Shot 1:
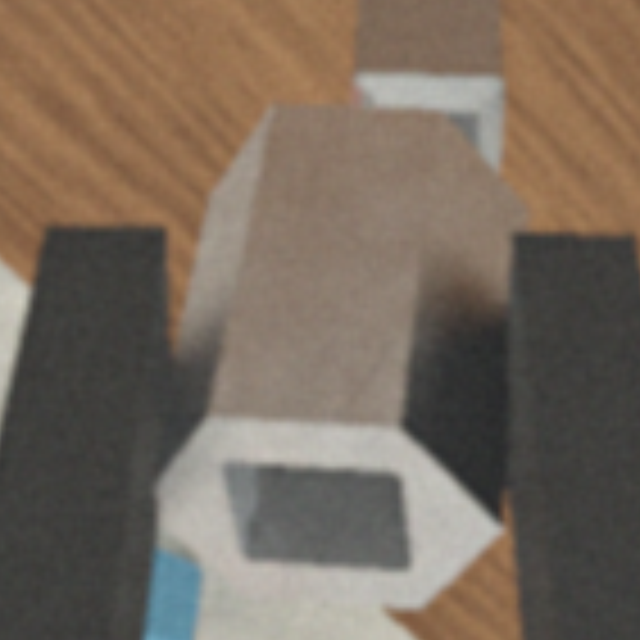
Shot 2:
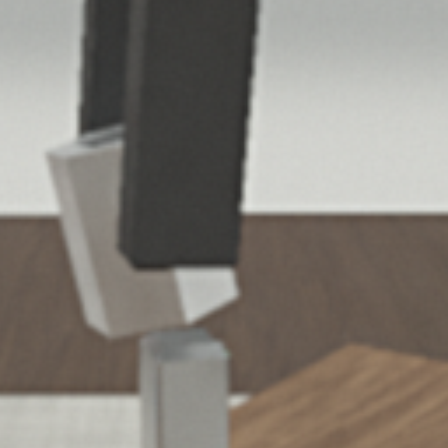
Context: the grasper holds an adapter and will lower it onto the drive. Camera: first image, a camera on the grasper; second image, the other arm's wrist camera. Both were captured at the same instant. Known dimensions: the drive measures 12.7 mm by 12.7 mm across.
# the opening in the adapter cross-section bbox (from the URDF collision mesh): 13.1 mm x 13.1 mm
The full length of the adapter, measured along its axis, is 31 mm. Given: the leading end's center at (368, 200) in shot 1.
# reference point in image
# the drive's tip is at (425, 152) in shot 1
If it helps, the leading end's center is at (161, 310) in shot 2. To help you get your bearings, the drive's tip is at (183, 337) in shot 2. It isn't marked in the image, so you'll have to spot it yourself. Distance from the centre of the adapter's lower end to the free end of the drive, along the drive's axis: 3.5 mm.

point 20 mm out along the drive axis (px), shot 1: (423, 305)
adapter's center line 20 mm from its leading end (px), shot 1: (337, 396)
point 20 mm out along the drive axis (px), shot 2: (183, 220)
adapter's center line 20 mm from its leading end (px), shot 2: (134, 198)
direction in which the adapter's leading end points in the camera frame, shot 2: [0.23, 0.95, 0.21]
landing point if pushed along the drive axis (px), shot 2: (162, 330)
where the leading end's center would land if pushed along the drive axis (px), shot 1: (369, 175)

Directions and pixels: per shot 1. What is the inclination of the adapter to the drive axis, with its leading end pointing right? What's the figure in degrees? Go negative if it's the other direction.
5

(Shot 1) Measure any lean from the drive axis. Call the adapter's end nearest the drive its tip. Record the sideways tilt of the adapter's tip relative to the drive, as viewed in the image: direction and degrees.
Right, 5°

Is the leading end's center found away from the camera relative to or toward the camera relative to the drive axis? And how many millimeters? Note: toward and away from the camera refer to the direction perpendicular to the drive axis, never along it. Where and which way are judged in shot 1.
2.6 mm away

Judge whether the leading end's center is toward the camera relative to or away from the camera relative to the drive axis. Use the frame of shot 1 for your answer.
away

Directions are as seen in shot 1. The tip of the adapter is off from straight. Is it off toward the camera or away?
toward

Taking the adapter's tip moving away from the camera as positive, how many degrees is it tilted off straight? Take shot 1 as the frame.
-12°

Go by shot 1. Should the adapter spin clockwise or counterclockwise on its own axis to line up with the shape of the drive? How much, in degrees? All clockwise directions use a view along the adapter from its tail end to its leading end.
5° clockwise

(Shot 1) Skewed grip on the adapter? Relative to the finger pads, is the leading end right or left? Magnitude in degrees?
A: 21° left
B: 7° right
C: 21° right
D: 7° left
B
